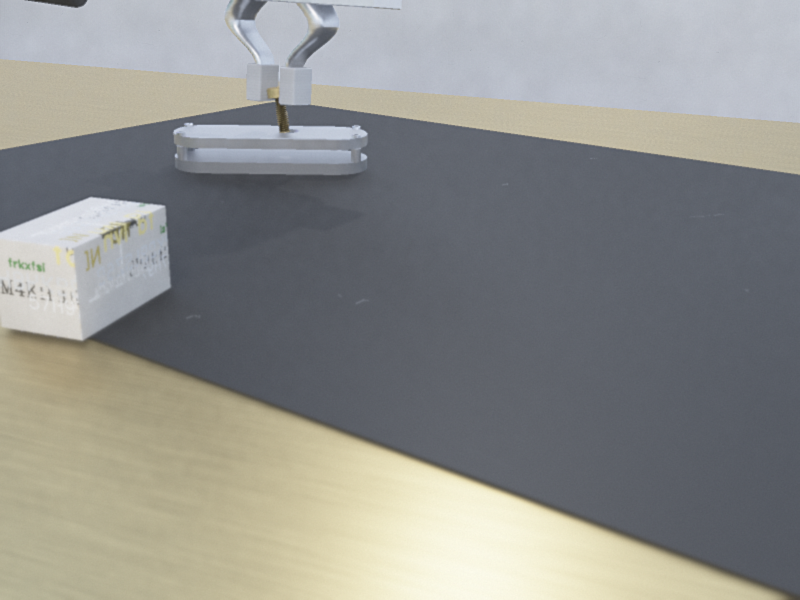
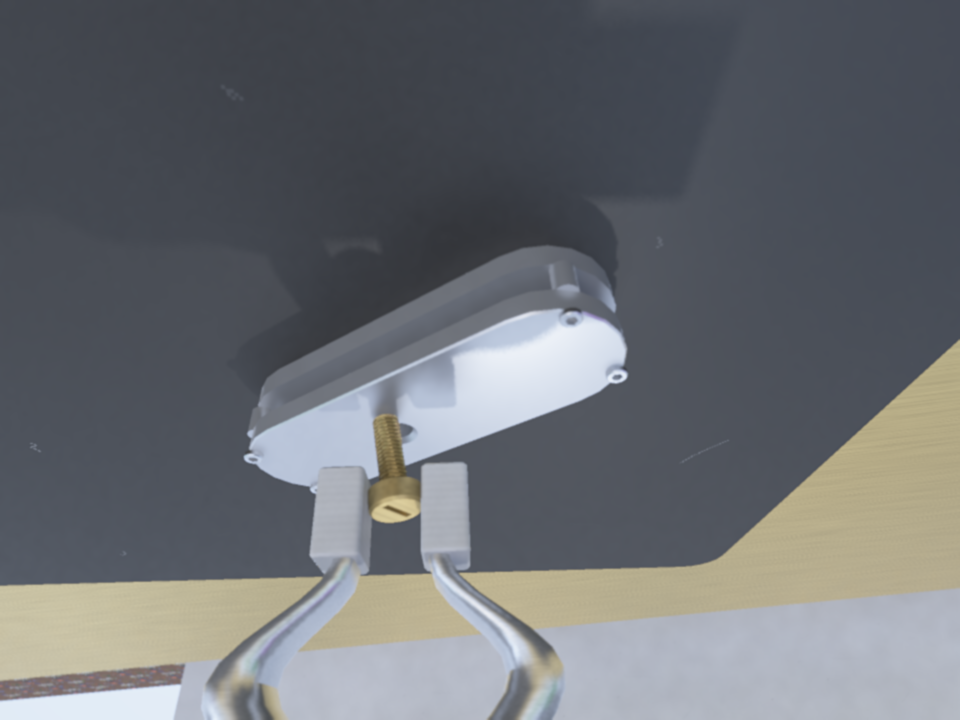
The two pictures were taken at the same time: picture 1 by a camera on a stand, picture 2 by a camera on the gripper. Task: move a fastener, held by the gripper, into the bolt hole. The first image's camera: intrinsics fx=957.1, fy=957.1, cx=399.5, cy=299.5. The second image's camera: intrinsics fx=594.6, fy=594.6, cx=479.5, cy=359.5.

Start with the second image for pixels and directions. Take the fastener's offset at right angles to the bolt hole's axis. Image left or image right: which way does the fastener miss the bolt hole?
Image left

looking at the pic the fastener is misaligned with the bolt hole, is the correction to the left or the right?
to the right

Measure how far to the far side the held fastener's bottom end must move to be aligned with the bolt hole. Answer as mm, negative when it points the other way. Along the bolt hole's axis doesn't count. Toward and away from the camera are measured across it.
6

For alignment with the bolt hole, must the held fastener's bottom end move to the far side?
Yes

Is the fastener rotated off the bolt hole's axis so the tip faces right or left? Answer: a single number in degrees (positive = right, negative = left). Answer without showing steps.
-9

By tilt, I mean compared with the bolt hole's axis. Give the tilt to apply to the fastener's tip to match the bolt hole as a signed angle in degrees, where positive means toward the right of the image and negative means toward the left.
+9°

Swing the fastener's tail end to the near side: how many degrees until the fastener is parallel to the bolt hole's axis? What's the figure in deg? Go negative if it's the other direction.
-2

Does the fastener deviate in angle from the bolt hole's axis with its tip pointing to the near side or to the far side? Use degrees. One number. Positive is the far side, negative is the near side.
2
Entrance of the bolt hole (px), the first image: (290,131)
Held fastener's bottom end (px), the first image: (284,132)
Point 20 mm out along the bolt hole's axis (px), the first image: (289,90)
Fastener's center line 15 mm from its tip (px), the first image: (280,101)
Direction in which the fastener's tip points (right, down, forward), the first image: [0.12, 0.95, 0.28]
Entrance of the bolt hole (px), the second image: (396,433)
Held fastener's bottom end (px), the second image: (385,420)
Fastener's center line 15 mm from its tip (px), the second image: (393,480)
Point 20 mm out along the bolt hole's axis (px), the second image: (393,515)
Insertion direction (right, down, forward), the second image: [-0.05, -0.79, 0.61]
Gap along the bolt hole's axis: 1 mm
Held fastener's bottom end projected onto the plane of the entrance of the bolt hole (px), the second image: (385,418)
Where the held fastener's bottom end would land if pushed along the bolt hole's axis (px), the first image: (284,133)
